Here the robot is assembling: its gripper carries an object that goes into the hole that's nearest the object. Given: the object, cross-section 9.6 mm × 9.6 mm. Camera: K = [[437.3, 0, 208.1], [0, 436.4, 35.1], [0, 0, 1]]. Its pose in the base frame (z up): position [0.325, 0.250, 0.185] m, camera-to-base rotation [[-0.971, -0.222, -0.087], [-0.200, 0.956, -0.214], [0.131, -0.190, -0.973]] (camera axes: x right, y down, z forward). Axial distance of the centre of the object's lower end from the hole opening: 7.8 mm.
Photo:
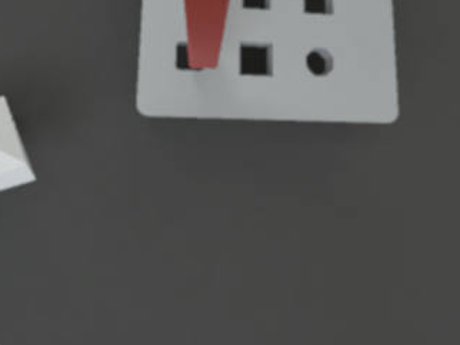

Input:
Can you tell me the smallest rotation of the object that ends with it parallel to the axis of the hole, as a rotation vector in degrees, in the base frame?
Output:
[-4, -7, 0]
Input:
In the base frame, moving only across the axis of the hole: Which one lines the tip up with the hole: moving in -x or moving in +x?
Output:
+x
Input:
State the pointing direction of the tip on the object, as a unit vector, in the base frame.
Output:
[-0.13, 0.08, -0.99]
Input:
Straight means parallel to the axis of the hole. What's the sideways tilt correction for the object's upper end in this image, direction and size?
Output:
Right, 6°
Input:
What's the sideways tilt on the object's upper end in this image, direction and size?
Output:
Left, 6°
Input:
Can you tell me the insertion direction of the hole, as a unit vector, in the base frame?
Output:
[0.00, 0.00, -1.00]
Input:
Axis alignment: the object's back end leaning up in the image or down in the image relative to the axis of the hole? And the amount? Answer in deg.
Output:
Up, 6 degrees
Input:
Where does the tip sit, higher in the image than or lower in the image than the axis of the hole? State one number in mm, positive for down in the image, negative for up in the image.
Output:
0.6
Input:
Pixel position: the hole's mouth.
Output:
[190, 56]
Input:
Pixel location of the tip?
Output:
[204, 54]
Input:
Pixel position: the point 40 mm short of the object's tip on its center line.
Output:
[205, 14]
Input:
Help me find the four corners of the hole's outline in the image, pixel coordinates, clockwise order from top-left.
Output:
[176, 40], [205, 42], [204, 71], [174, 70]
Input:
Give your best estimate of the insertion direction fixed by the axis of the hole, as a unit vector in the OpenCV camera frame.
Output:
[-0.13, 0.19, 0.97]
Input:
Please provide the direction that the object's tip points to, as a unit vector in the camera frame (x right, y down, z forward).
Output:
[-0.02, 0.29, 0.96]
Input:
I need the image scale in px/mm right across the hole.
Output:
2.8
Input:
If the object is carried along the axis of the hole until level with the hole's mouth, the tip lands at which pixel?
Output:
[201, 57]
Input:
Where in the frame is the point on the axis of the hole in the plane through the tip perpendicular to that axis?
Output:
[192, 52]
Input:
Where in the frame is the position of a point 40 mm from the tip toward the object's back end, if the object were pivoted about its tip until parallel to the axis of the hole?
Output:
[223, 30]
